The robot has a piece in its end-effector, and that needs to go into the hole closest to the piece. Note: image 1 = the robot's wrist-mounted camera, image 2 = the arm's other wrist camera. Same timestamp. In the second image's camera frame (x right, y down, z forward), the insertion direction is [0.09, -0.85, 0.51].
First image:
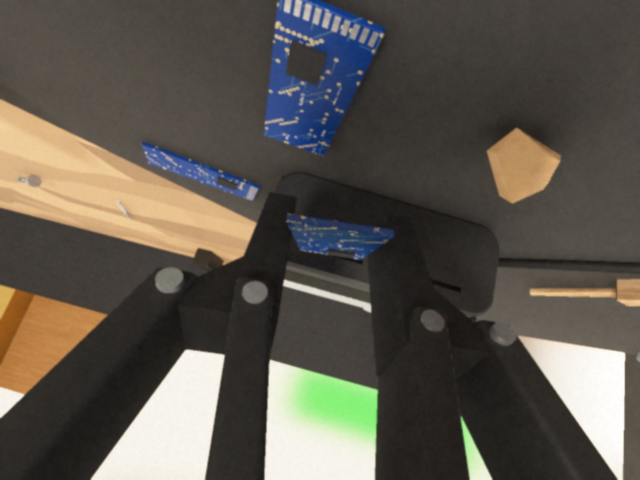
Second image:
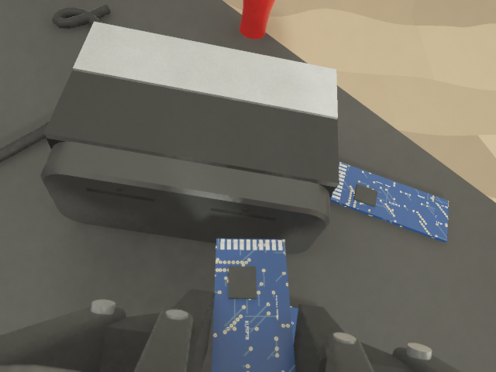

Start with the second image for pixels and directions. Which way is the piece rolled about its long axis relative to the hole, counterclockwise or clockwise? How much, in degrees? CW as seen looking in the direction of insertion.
Counterclockwise, 6 degrees

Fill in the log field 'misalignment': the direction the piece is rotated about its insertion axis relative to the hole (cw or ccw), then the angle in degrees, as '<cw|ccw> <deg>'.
ccw 6

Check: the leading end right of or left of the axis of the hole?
Right

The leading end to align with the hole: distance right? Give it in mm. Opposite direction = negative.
-3.1

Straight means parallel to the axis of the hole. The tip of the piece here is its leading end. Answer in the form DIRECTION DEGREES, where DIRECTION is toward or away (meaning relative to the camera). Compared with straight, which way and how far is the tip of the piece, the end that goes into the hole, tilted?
away 7

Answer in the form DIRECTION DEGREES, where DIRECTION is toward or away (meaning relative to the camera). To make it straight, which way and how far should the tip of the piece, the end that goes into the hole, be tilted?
toward 7

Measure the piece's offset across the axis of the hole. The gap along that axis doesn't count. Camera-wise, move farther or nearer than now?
Farther

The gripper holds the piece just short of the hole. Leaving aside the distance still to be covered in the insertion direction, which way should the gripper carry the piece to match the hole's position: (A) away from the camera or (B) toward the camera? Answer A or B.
A

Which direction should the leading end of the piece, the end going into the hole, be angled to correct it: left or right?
right

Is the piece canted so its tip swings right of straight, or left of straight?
Left
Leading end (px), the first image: (330, 252)
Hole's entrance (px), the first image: (335, 254)
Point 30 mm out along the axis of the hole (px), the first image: (352, 234)
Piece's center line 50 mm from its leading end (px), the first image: (339, 228)
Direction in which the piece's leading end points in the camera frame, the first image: [0.00, 0.14, 0.99]
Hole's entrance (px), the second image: (243, 214)
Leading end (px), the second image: (250, 239)
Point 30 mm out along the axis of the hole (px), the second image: (233, 305)
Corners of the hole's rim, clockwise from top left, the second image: (211, 207), (276, 218), (275, 220), (210, 210)
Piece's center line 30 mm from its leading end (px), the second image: (252, 336)
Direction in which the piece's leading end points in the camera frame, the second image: [-0.02, -0.79, 0.61]
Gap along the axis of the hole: 9.6 mm
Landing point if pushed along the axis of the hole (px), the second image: (253, 212)
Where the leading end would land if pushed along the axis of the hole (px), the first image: (327, 257)

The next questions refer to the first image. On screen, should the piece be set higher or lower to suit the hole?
higher

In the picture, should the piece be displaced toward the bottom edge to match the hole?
No

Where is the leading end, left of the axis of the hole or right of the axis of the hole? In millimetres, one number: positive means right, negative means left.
-3.3

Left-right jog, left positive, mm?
-3.3 mm
